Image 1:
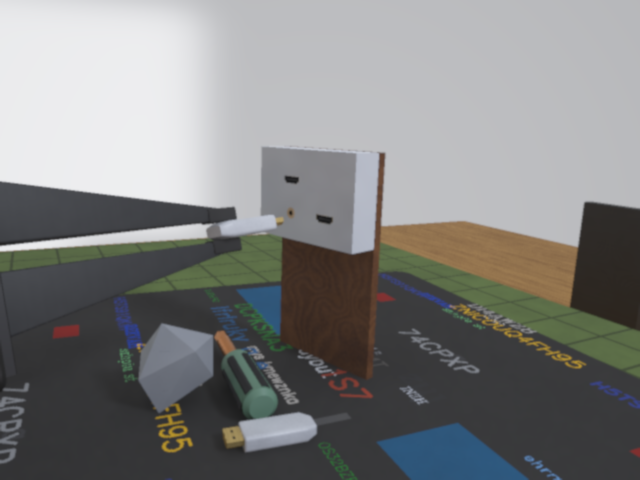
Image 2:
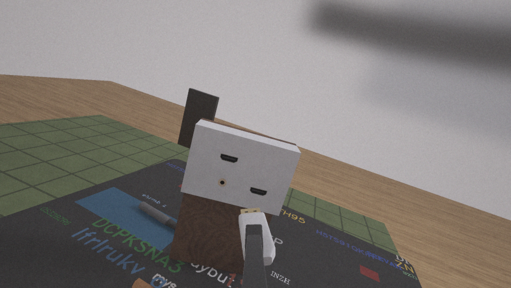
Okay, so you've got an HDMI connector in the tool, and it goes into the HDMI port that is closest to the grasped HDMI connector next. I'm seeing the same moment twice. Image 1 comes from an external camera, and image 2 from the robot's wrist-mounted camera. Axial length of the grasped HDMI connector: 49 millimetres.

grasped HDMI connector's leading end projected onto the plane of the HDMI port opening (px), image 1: (316, 217)
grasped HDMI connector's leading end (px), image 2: (249, 210)
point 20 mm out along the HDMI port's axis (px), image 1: (301, 222)

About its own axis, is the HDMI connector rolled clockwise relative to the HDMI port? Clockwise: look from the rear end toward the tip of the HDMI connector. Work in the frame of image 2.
no

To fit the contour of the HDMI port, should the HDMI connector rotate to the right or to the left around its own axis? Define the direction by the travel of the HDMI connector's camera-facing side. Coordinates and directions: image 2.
right
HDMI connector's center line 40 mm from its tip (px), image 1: (226, 230)
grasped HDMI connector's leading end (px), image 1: (275, 222)
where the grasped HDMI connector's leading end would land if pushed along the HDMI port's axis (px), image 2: (250, 189)

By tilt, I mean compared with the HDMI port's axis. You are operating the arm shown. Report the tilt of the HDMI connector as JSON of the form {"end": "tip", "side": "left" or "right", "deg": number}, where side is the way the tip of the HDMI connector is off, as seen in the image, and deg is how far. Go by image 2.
{"end": "tip", "side": "left", "deg": 7}

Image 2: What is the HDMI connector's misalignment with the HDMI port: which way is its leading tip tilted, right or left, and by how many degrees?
Left, 7 degrees
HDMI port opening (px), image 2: (258, 191)
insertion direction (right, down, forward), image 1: [0.71, -0.12, 0.70]
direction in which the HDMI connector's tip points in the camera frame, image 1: [0.61, -0.13, 0.78]
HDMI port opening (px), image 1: (324, 219)
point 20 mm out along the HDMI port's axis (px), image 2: (258, 203)

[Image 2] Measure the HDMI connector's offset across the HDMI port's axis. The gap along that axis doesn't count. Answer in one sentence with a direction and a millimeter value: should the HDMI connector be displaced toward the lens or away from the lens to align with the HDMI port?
It should be displaced 3 mm away from the lens.

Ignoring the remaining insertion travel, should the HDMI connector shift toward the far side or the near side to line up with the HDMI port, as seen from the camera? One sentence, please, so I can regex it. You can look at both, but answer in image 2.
It should shift toward the far side.
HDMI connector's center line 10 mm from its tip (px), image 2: (251, 219)
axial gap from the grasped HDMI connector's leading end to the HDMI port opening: 35 mm
